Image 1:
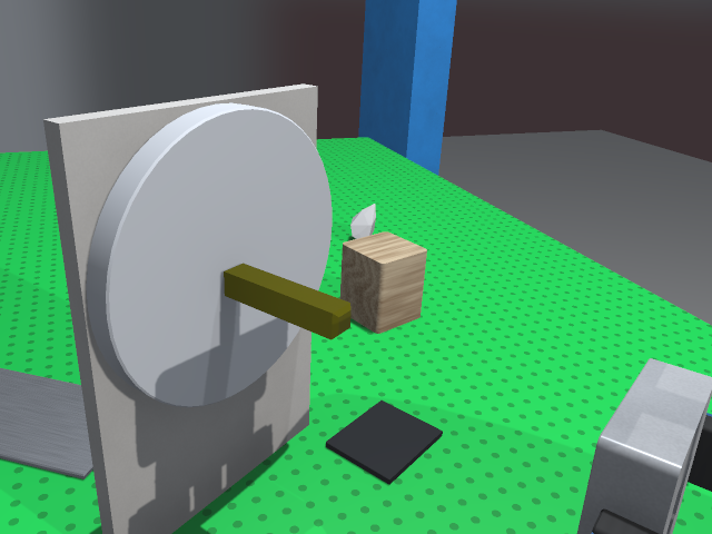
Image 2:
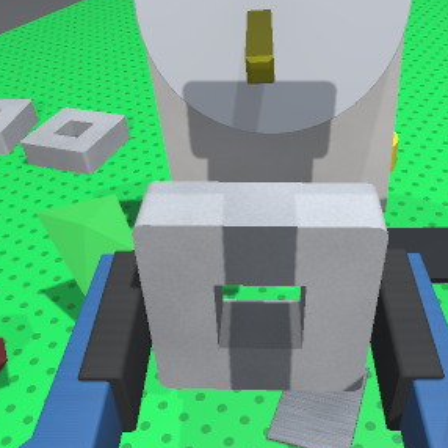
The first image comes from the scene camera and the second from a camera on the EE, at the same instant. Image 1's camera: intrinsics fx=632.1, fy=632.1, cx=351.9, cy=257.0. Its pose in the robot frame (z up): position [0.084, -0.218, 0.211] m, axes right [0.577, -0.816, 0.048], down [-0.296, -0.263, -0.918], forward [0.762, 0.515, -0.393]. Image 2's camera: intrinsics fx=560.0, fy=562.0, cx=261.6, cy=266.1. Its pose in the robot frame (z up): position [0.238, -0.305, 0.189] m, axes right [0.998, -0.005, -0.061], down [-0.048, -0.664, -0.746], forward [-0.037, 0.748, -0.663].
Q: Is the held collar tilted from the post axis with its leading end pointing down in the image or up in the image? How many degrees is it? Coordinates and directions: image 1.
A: Down, 1°

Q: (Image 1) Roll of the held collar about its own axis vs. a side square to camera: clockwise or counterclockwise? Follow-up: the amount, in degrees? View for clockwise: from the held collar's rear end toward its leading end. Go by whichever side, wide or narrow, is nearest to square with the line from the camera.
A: Counterclockwise, 34°

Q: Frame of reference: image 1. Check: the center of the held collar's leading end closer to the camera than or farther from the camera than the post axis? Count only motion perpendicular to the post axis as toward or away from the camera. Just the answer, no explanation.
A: Farther

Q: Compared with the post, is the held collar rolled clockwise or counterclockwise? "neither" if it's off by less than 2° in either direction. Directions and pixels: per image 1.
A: Clockwise

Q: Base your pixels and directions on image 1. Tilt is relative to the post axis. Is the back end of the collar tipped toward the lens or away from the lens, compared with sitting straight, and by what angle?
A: Toward the lens, 2°
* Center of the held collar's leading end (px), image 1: (608, 475)
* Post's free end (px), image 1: (344, 322)
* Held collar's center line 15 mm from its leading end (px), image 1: (669, 501)
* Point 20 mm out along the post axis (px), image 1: (397, 343)
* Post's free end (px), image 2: (260, 71)
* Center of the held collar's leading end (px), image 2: (261, 270)
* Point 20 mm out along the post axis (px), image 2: (260, 97)
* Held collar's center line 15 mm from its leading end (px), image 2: (260, 313)
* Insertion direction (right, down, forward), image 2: [0.00, -0.66, 0.75]
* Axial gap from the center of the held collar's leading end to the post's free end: 87.0 mm
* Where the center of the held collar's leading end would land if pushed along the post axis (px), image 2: (260, 110)
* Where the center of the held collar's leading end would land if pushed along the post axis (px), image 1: (341, 361)

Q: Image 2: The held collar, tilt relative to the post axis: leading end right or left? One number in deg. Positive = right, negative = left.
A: 1
